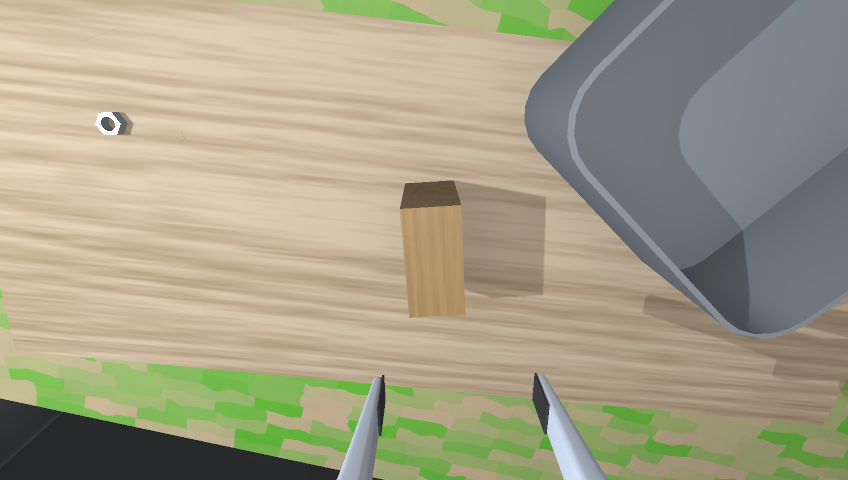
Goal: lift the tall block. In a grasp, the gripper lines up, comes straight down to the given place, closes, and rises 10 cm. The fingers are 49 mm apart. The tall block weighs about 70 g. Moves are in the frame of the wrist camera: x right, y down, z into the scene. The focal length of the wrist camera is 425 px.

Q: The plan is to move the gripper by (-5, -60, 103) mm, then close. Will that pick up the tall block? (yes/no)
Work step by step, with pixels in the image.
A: Open fingertips: (392, 220) and (478, 219)
Their height above the table: 33 mm
Way in: clear.
The fingers overlap it by 28 mm from their tips.
Width at the pads: 30 mm
Once gripped, the pads press on it head-on.
Weight: about 70 g
Center of mass: (433, 244), 16 mm horizontally from the middle of where it's gripped
The pads can hold that.
Answer: yes

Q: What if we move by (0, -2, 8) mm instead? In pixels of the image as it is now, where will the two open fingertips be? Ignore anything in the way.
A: (387, 373) and (527, 372)

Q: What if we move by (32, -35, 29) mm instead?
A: (472, 273) and (595, 272)

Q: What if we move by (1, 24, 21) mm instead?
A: (391, 430) and (520, 429)
